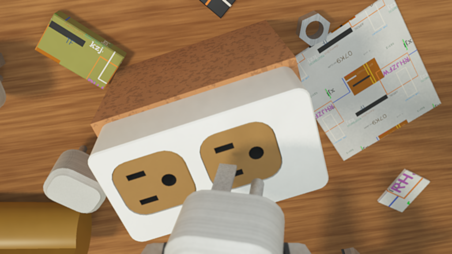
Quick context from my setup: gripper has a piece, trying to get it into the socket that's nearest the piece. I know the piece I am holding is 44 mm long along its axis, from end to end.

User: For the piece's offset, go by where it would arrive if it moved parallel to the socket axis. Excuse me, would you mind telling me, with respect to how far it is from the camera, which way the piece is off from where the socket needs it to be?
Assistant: Too far from the camera
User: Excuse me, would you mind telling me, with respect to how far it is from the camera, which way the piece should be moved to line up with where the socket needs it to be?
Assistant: Nearer the camera
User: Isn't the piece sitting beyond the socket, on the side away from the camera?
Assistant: Yes
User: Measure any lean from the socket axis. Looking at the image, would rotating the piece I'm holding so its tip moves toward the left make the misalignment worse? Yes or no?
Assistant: No
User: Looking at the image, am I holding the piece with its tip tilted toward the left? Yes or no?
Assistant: No
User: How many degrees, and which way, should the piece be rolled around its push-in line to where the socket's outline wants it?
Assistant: 18° counterclockwise.
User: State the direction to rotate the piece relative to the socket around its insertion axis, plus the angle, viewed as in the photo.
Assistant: counterclockwise, 18°
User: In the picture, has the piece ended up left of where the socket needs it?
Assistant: Yes
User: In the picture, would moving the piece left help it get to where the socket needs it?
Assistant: No
